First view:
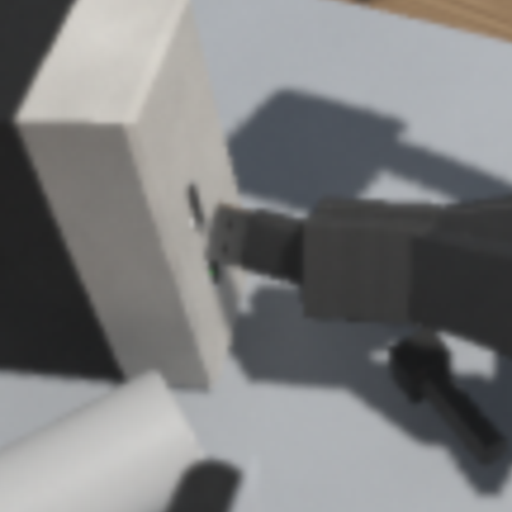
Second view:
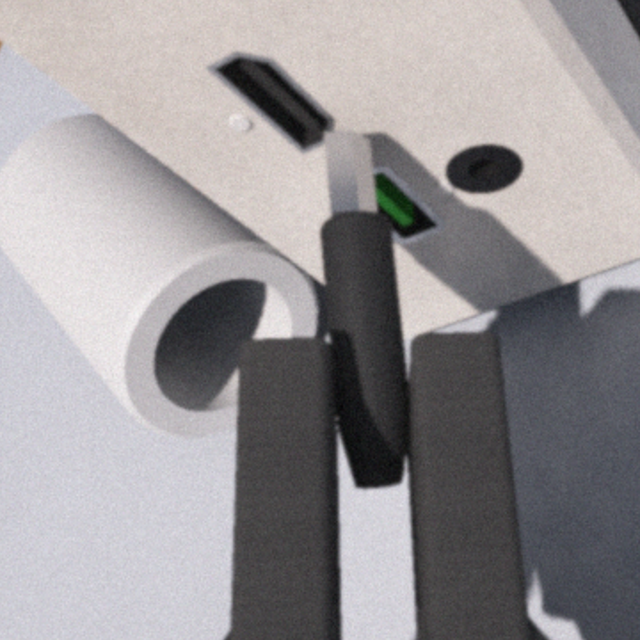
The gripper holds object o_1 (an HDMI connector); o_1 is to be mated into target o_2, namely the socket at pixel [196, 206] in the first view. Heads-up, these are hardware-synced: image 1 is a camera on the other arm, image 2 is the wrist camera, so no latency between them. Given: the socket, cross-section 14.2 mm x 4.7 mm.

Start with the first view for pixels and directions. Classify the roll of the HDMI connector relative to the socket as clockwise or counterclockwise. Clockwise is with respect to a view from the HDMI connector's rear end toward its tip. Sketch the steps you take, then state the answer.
Across its tip, its midline runs from [206, 256] to [217, 201]
Matched to the socket, that would run from [211, 247] to [213, 210]
So it's rolled about 33° clockwise
So: Clockwise

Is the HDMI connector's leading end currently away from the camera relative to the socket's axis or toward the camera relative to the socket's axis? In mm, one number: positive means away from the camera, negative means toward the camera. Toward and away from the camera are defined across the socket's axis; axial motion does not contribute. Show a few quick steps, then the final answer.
The first view: tip at [212, 229], socket at [196, 206]
The second view: tip at [347, 160], socket at [280, 101]
Let g be the gap along the axis, d the offset away from the first view's camera, and s the offset downward in the first view
s ≈ 5.1 mm
In the first view it looks 4.2 mm out along the axis: 0.95 g + 0.31 d = 4.2
In the second view it looks 7.0 mm across the axis (right is positive): 0.98 d - 0.19 s = 7.0
Solving: g = 1.8 mm, d = 8.1 mm
So: +8.1

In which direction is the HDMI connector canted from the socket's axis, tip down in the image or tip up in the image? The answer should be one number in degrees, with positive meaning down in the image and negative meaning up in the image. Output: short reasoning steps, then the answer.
Tip at [212, 229]
20 mm back along its center line: [292, 250]
If it were straight, that would be at [293, 233]
The difference has a component of 16.9 px down in the image
At about 4.24 px/mm, that's 16.9 / 4.24 = 4.0 mm
Its rear end leans asin(4.0 / 20) = 12° that way, so its tip points up in the image
So: -12

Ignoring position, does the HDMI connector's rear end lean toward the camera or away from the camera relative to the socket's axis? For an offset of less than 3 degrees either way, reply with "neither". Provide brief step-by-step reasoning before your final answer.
If it were straight, the HDMI connector would be seen about 73° from end-on
It's seen about 80° from end-on
Its rear end leans 80 - 73 = 7° away from the camera, so its tip points toward the camera
So: Away
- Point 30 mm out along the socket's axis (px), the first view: [321, 212]
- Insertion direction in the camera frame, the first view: [-0.99, -0.06, 0.12]
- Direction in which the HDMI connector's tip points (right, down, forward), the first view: [-0.97, -0.26, -0.01]
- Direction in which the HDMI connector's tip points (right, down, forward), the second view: [-0.11, -0.95, 0.28]
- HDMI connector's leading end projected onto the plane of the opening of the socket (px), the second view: [347, 147]
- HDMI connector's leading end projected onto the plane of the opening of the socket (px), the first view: [205, 228]

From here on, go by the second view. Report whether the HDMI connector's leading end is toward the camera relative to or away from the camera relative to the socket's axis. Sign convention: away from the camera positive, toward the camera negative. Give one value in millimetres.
+6.9

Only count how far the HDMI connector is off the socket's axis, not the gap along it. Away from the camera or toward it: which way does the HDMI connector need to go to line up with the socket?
toward
